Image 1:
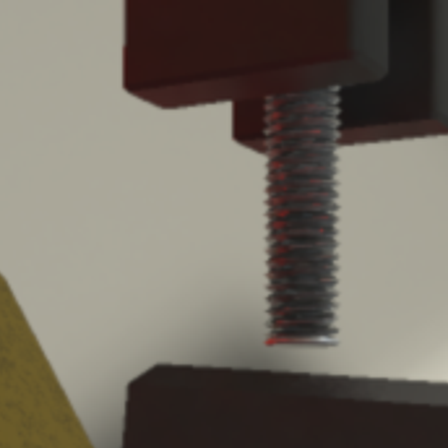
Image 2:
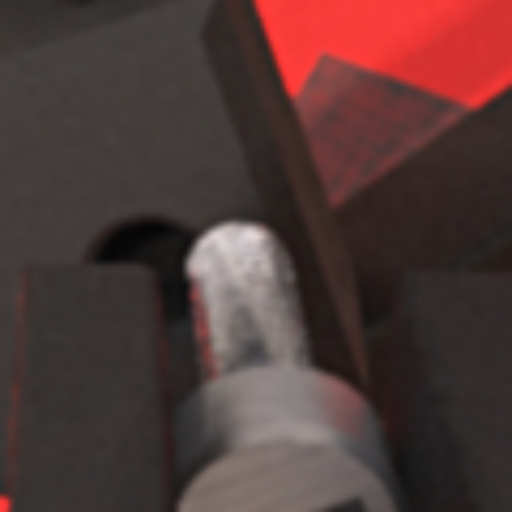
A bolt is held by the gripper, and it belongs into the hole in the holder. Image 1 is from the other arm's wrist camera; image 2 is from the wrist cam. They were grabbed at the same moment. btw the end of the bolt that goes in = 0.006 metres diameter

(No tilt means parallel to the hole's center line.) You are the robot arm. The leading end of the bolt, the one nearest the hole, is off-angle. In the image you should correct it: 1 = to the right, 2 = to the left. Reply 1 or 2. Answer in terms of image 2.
1
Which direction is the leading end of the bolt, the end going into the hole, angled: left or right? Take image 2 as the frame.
left
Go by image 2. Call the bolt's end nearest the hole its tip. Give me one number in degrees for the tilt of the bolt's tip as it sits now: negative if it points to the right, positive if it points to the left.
+5°
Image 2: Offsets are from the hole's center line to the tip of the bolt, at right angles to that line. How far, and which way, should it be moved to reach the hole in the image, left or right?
5.2 mm left
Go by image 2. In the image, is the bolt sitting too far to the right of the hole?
Yes
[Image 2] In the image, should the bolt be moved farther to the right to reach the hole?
No
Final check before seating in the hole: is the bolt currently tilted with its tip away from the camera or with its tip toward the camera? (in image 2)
It is tilted with its tip 2° toward the camera.
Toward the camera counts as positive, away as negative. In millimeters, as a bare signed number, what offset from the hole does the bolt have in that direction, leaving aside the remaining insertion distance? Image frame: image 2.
2.4
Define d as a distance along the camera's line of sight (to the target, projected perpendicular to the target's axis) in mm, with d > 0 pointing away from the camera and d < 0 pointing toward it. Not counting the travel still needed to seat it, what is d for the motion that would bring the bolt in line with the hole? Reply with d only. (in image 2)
2.4
